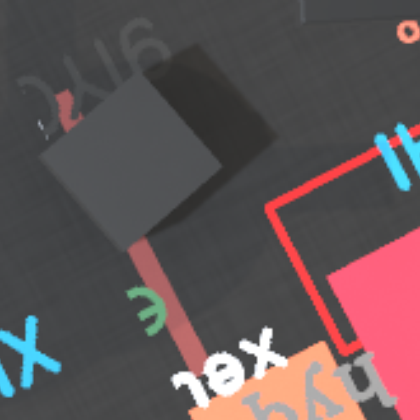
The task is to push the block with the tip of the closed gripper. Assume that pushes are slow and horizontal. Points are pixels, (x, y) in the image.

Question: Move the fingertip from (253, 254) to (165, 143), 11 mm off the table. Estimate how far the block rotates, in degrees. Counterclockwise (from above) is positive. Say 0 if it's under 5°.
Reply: 37
